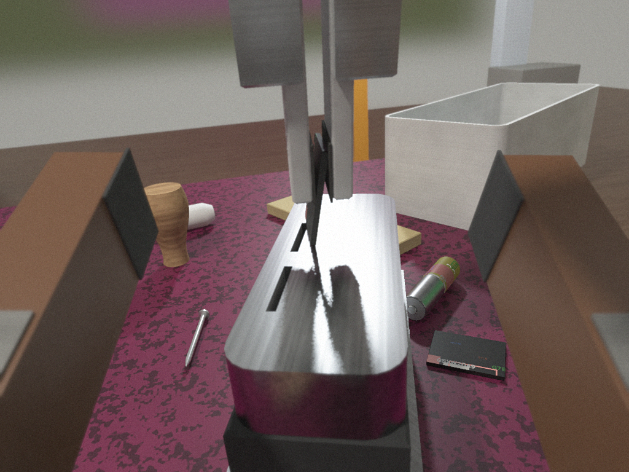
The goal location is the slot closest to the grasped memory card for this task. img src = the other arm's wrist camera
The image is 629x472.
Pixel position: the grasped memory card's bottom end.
[310, 230]
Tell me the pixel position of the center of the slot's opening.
[300, 236]
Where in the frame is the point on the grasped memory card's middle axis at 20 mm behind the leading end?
[316, 176]
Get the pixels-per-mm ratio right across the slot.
2.8
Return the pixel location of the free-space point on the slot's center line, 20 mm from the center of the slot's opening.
[295, 181]
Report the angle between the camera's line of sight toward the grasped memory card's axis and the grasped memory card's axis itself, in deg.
65°
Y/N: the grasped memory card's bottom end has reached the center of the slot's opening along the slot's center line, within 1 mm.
Yes
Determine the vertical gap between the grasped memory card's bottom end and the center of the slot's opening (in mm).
0.8 mm
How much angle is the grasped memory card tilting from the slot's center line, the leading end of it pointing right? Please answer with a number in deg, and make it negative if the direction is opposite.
-10
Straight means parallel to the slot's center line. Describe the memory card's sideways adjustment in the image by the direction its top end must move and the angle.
Left, 10°
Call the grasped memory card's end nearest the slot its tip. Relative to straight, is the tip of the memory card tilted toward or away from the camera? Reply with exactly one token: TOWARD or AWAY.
AWAY
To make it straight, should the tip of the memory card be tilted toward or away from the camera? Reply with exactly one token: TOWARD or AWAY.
TOWARD
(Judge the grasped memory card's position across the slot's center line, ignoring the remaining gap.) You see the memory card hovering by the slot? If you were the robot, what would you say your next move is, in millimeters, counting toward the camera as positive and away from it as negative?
+3.1 mm
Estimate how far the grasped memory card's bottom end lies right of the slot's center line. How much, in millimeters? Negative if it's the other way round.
3.7
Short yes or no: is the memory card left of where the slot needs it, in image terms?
No
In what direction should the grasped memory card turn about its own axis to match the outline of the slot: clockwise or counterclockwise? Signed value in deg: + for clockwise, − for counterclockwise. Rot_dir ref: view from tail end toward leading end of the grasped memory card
13
